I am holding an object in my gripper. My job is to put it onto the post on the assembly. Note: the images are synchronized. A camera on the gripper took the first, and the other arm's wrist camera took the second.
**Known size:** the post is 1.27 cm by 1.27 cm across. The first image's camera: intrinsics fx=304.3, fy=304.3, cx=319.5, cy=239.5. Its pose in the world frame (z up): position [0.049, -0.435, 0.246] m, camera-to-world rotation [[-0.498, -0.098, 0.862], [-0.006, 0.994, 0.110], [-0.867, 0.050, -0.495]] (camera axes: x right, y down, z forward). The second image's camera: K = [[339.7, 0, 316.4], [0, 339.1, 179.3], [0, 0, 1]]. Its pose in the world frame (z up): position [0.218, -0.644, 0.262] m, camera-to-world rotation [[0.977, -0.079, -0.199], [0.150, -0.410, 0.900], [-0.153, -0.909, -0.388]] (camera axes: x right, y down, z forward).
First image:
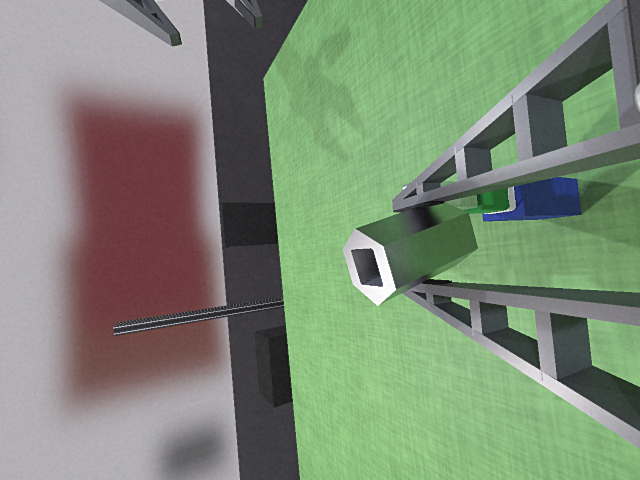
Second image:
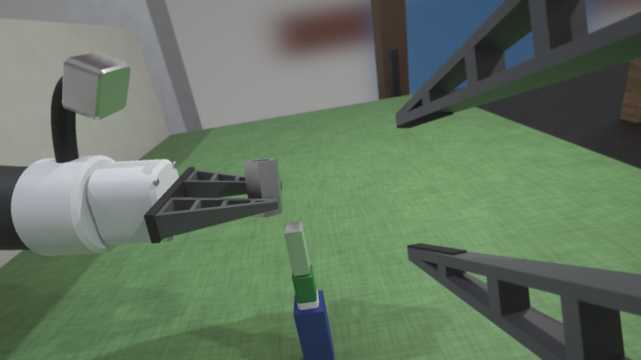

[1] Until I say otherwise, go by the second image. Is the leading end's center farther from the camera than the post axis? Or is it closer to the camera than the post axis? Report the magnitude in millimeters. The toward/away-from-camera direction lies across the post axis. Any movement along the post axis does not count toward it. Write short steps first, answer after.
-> The second image: leading end at (267, 213), post at (292, 225)
The first image: leading end at (447, 232), post at (411, 195)
Let g be the gap along the axis, d the offset away from the second image's camera, and s the offset to the right in the second image
s ≈ -15.9 mm
In the second image it looks 13.8 mm out along the axis: 0.87 g + 0.5 d + 0.02 s = 13.8
In the first image it looks 14.0 mm across the axis (down is positive): 0.92 d + 0.4 s = 14.0
Solving: g = 3.5 mm, d = 22.1 mm
=> 22.1 mm farther
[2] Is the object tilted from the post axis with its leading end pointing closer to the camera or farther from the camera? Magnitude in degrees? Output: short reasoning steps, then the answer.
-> If it were straight, the object would be seen about 63° from end-on
It's seen about 77° from end-on
Its tail end leans 77 - 63 = 14° farther from the camera, so its leading end points closer to the camera
=> 14 deg closer
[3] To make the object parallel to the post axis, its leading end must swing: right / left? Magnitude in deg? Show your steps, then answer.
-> Leading end at (267, 213)
30 mm back along its center line: (262, 174)
If it were straight, that would be at (258, 177)
The difference has a component of 3.9 px right
At about 1.36 px/mm, that's 3.9 / 1.36 = 2.9 mm
Its tail end leans asin(2.9 / 30) = 6° that way, so its leading end points left
=> 6 deg right
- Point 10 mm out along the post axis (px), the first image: (395, 195)
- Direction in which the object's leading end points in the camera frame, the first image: [0.85, -0.29, 0.45]
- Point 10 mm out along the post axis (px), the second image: (290, 213)
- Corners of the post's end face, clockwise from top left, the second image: (285, 223), (300, 221), (299, 228), (284, 230)
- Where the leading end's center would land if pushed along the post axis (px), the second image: (268, 217)
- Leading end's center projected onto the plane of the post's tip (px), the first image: (452, 232)
